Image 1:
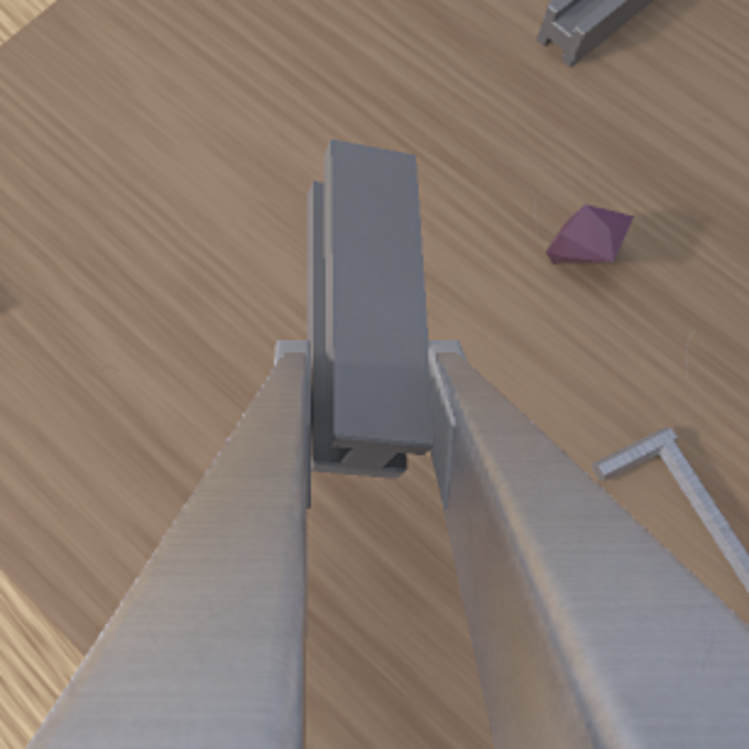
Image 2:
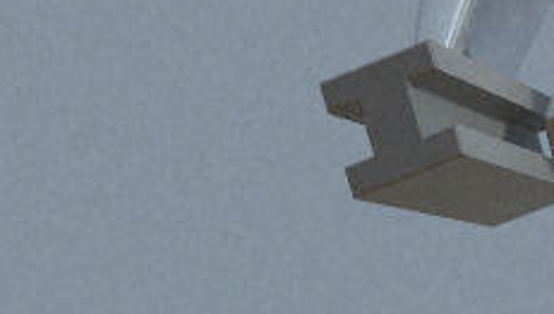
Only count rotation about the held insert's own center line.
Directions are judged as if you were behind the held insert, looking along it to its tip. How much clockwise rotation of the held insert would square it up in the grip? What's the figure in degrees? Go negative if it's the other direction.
-15
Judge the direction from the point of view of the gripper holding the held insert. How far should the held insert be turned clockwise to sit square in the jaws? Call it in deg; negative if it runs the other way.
-15
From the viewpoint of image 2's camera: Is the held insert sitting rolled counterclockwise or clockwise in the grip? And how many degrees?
counterclockwise, 15°
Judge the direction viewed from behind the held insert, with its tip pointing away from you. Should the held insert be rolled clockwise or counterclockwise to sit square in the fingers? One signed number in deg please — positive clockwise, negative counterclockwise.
-15
